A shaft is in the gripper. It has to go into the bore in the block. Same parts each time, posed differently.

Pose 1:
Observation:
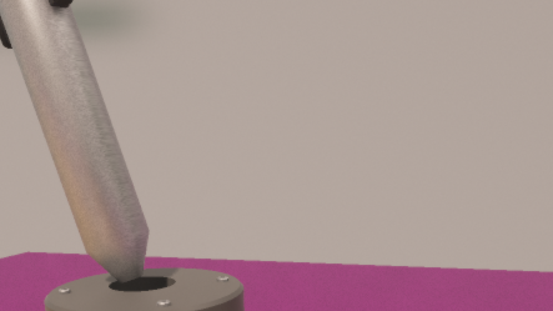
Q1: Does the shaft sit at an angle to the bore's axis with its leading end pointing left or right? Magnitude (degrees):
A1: Right, 15°
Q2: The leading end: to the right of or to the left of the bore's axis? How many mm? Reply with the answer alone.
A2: Left, 4.3 mm
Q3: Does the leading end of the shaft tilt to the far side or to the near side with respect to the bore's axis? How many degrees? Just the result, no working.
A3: Near side, 9°
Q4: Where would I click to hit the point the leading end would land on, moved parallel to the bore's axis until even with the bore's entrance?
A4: [131, 283]
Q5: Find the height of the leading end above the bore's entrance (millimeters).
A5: 1.8 mm

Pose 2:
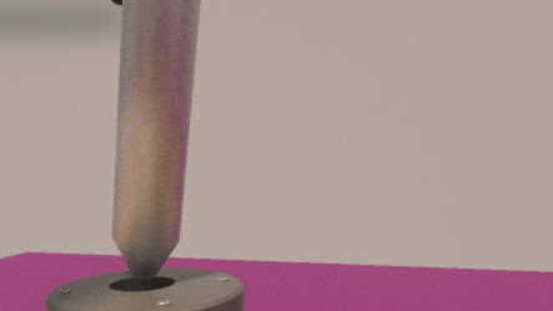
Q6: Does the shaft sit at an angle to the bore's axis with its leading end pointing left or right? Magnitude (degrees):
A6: Left, 7°
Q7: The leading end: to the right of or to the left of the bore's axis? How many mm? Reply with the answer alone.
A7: Right, 0.8 mm
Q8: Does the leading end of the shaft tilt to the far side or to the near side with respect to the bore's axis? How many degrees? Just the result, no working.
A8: Far side, 9°
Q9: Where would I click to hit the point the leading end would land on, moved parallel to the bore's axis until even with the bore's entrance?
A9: [143, 282]
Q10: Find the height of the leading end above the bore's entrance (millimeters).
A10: 2.9 mm

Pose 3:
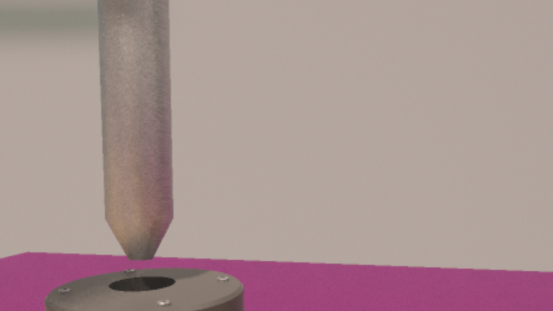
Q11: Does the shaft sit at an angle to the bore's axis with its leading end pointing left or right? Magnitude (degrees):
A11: Left, 3°
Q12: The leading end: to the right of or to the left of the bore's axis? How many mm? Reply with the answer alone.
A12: Right, 0.1 mm
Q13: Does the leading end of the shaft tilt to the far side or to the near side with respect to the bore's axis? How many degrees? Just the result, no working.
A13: Near side, 5°
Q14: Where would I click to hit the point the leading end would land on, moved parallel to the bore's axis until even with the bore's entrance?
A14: [142, 284]
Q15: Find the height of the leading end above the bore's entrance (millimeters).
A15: 10.5 mm

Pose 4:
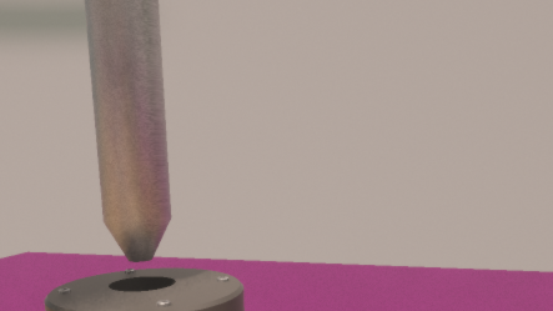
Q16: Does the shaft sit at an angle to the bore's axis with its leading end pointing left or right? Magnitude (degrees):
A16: 0°
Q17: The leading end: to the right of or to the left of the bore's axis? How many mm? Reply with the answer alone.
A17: 0.0 mm
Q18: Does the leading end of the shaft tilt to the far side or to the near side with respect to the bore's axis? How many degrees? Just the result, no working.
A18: 0°
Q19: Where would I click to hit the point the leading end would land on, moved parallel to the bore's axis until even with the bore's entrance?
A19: [142, 283]
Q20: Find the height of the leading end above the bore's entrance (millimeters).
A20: 10.0 mm

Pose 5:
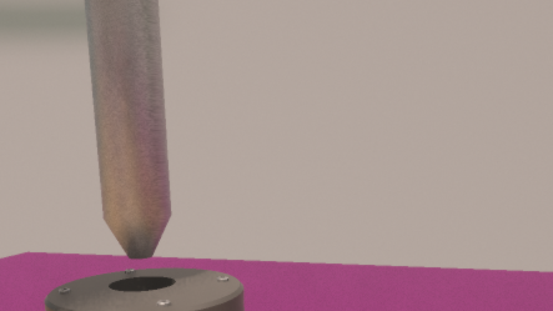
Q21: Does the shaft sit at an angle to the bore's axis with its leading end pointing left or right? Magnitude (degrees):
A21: 0°
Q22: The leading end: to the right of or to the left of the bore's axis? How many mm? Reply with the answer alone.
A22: Right, 0.1 mm
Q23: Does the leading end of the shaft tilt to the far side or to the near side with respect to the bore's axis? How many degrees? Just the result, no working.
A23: 0°
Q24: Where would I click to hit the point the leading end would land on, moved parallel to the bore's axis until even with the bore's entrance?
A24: [142, 283]
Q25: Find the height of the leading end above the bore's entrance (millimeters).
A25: 11.1 mm

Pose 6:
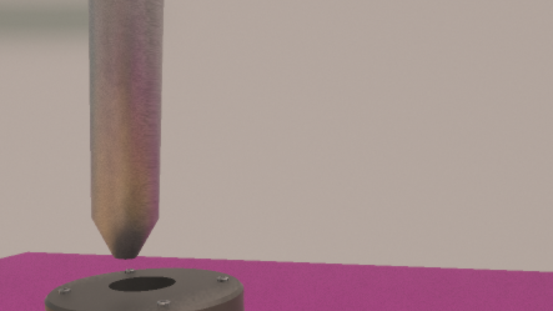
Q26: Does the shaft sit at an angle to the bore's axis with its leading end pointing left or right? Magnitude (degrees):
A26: Left, 5°
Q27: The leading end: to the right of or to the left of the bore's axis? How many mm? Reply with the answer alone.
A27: Left, 6.2 mm
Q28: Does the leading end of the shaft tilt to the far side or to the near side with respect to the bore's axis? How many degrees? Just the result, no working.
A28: Far side, 5°
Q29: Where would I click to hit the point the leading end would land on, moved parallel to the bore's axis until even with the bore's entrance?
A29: [127, 282]
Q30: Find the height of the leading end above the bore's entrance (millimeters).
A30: 11.2 mm

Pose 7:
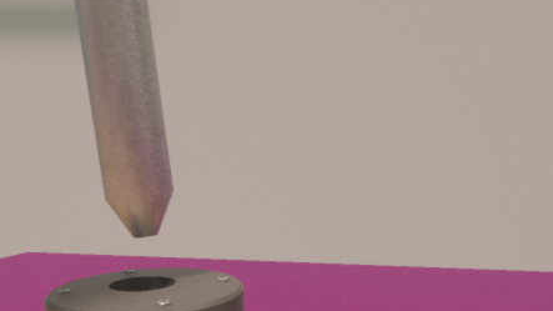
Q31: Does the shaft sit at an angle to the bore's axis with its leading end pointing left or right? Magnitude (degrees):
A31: Right, 4°
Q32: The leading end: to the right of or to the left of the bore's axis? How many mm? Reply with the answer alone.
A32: Right, 2.8 mm
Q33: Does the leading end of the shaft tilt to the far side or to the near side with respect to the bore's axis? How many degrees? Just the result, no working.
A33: Near side, 4°
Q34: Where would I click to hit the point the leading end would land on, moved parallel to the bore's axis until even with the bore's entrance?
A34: [149, 284]
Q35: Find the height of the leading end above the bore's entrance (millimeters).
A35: 19.8 mm

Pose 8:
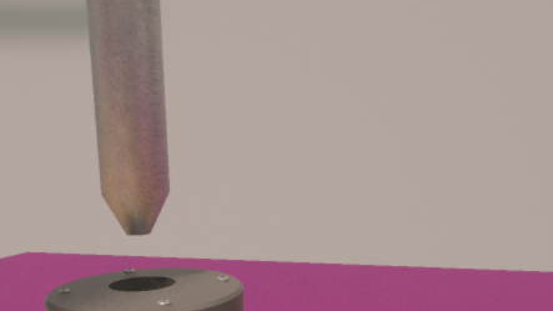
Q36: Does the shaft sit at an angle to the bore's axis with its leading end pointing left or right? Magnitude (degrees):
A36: 0°
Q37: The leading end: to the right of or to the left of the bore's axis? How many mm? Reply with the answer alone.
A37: 0.0 mm
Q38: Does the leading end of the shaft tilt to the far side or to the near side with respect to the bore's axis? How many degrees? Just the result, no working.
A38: 0°
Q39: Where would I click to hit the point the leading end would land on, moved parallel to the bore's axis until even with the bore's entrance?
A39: [142, 283]
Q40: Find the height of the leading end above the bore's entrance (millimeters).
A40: 20.6 mm
